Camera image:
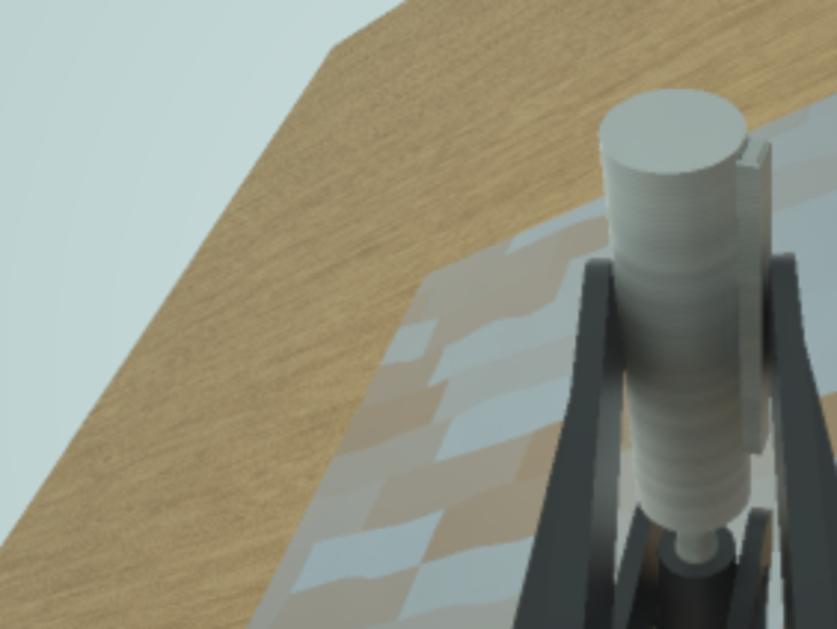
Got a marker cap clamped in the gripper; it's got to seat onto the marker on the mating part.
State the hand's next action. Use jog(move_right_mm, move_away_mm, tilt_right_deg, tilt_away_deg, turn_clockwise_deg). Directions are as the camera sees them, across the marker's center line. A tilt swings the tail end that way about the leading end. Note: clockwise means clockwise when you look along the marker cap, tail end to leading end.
jog(-0.1, 0.0, 0, 0, 0)
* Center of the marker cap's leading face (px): [694, 489]
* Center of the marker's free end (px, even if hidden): [694, 501]
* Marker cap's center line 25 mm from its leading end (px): [685, 351]
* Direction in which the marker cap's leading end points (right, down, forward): [0.03, 0.71, 0.70]
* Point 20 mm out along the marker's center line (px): [687, 395]
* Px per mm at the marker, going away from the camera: 5.8
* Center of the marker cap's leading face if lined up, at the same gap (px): [693, 489]
